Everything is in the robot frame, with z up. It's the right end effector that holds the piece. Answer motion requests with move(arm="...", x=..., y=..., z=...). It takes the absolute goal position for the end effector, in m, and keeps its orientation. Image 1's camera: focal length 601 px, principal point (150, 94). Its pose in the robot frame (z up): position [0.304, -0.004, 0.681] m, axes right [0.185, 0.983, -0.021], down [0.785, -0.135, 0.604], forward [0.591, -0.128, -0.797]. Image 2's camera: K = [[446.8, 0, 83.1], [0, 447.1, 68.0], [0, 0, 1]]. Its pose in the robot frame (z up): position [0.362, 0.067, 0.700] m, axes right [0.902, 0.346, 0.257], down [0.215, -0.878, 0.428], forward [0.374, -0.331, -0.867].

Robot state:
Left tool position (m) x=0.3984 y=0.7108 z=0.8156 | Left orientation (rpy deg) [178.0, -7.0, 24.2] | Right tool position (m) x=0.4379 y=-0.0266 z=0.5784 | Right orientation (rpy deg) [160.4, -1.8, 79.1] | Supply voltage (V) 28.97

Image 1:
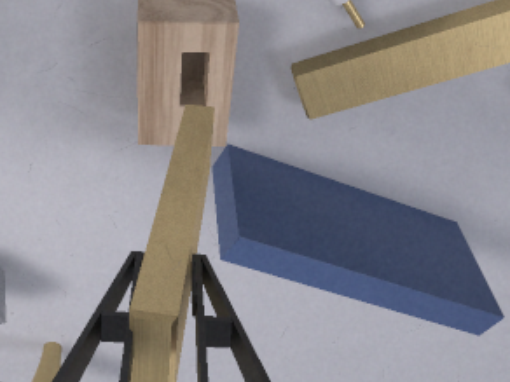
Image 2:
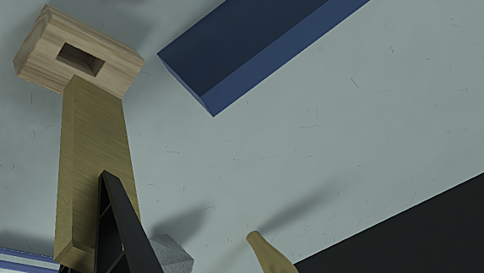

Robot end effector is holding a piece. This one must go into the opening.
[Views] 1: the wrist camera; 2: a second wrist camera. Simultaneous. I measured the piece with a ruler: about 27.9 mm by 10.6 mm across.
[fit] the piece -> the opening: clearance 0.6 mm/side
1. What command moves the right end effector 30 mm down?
move(arm="right", x=0.4379, y=-0.0266, z=0.5484)
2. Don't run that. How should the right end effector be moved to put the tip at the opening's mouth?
move(arm="right", x=0.4441, y=-0.0273, z=0.5337)
